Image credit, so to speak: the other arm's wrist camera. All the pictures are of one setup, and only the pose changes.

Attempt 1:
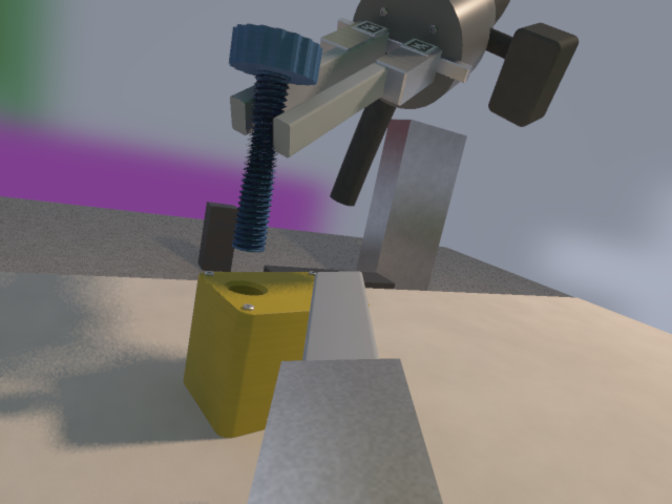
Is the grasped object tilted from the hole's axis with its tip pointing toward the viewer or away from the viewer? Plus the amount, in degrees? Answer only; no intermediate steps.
1° away
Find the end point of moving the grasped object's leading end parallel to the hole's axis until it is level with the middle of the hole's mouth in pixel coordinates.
(241, 290)
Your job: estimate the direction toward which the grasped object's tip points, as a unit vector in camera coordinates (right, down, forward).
[-0.18, 0.96, 0.21]

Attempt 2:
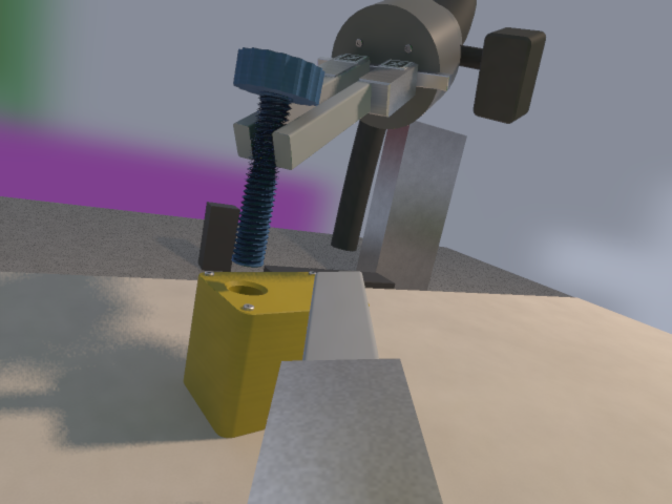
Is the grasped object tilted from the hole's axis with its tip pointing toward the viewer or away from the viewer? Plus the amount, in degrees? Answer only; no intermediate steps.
0°
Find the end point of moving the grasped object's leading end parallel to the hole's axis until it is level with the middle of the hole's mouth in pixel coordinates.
(243, 288)
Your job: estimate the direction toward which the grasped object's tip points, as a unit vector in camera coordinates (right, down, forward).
[-0.21, 0.96, 0.20]

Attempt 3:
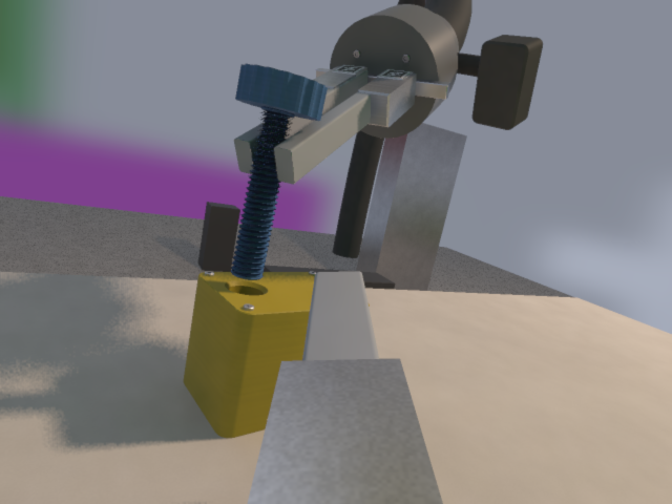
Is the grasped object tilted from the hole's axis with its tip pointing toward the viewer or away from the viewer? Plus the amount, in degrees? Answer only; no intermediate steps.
2° away
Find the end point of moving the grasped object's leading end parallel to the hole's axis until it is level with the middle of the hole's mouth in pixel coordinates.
(244, 288)
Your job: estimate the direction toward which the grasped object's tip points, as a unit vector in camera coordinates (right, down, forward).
[-0.23, 0.95, 0.22]

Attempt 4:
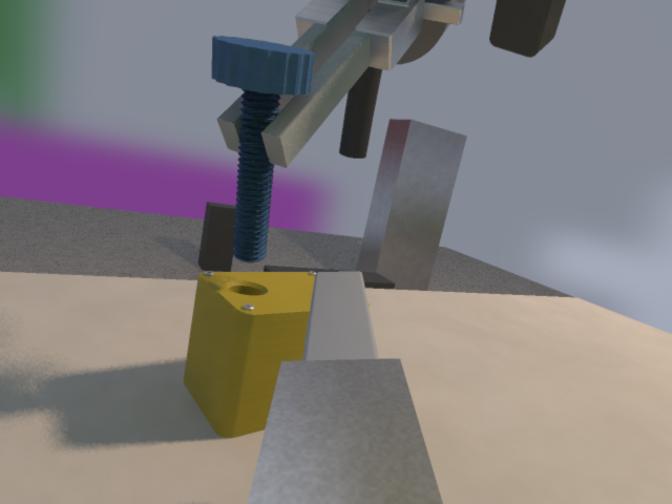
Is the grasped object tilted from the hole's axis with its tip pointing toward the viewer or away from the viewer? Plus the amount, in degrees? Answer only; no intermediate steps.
17° away
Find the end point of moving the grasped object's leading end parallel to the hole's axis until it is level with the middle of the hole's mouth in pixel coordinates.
(244, 288)
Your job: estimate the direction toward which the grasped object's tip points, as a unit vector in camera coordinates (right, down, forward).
[-0.16, 0.86, 0.48]

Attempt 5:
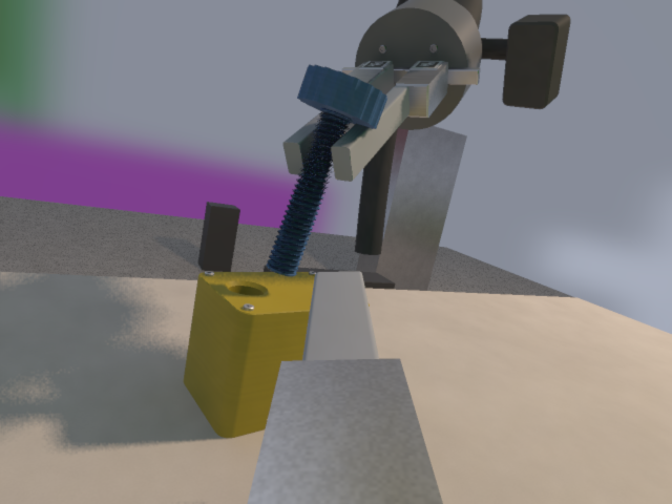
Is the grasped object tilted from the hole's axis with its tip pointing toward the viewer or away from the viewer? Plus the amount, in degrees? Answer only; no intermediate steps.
1° away
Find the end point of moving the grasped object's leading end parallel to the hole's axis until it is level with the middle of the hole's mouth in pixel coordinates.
(276, 293)
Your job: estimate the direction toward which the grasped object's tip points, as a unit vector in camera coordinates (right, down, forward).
[-0.35, 0.92, 0.20]

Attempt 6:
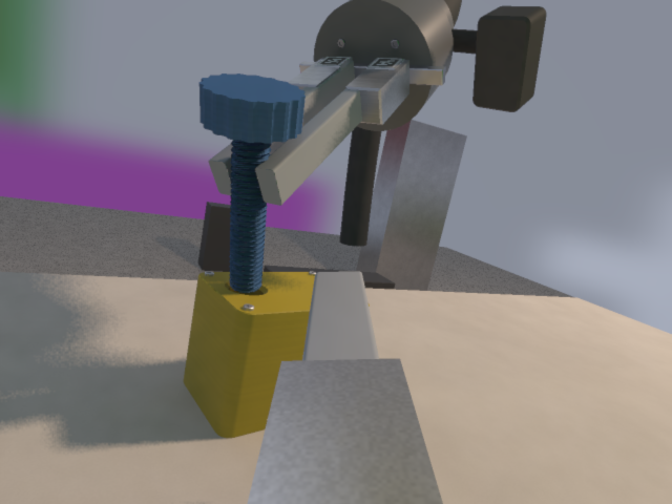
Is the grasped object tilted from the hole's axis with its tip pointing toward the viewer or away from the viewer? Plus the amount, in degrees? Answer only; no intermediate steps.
21° away
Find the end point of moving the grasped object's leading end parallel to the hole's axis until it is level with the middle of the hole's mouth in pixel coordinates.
(244, 289)
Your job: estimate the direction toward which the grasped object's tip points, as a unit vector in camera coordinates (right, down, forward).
[-0.15, 0.82, 0.55]

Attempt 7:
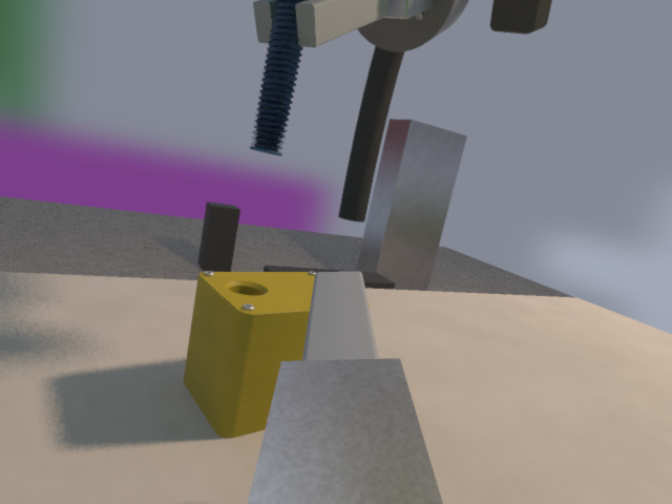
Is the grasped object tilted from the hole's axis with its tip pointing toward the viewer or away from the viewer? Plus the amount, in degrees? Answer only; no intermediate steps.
2° toward
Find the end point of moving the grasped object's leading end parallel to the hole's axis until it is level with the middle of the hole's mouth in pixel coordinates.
(243, 286)
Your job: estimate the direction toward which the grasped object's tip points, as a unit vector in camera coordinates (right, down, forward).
[-0.21, 0.96, 0.17]

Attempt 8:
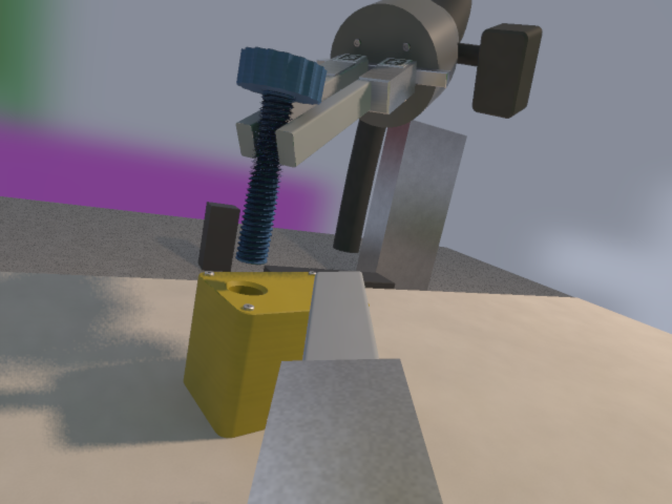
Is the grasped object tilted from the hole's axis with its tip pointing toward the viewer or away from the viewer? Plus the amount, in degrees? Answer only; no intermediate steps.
0°
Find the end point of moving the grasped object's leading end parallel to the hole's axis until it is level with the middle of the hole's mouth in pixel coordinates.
(246, 287)
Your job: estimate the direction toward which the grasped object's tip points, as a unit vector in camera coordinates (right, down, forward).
[-0.20, 0.96, 0.20]
